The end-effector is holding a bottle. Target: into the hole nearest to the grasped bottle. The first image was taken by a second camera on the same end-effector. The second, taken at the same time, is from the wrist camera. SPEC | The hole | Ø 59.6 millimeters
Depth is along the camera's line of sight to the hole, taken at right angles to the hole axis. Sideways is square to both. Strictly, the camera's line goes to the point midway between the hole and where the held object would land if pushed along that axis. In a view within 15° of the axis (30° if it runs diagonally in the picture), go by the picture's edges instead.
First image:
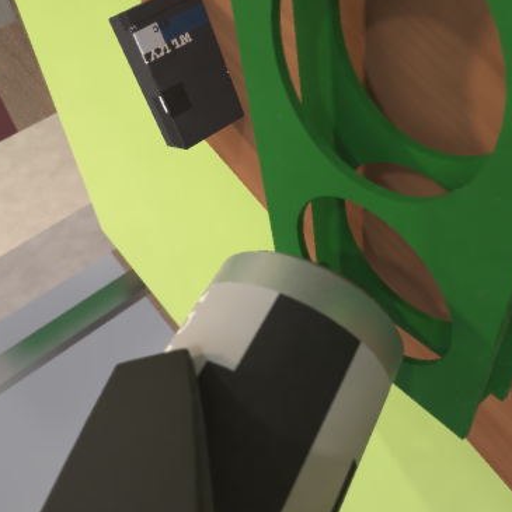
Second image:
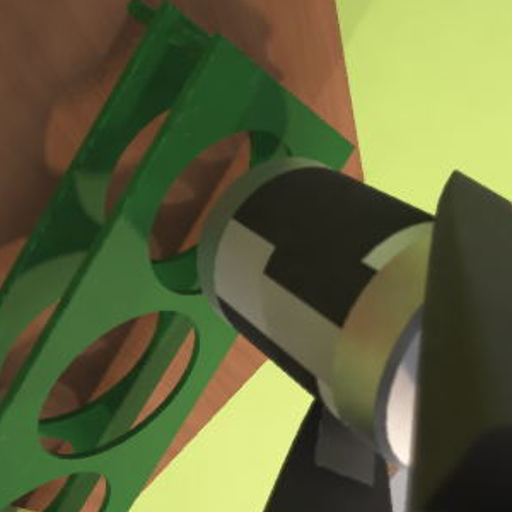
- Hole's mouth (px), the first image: (365, 283)
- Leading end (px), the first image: (308, 312)
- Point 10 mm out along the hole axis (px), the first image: (340, 302)
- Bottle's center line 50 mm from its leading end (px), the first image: (224, 468)
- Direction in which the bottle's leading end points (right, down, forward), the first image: [0.49, -0.76, 0.43]
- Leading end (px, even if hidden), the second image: (281, 246)
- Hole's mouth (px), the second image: (229, 216)
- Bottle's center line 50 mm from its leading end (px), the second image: (380, 310)
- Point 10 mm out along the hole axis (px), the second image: (252, 233)
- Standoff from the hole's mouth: 18.3 mm
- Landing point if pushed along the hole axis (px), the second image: (240, 216)
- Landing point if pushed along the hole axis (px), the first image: (352, 278)
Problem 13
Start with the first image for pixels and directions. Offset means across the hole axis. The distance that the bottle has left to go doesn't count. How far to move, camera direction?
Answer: 3.6 mm toward the camera.
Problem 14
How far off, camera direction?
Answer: 3.6 mm too far from the camera.
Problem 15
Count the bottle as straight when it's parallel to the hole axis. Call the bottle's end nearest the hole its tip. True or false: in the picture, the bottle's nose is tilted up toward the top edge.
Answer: True
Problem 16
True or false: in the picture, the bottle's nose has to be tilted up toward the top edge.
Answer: False
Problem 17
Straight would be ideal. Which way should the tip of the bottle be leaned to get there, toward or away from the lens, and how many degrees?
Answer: Toward the lens, 7°
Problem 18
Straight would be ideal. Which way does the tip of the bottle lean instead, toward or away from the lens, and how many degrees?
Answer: Away from the lens, 7°
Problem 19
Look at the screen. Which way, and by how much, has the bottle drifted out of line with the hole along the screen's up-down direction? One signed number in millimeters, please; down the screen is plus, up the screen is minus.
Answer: -3.5 mm
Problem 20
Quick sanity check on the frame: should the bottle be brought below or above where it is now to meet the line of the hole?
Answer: Below
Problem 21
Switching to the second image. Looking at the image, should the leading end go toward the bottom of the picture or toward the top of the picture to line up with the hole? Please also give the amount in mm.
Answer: Down, 2.1 mm
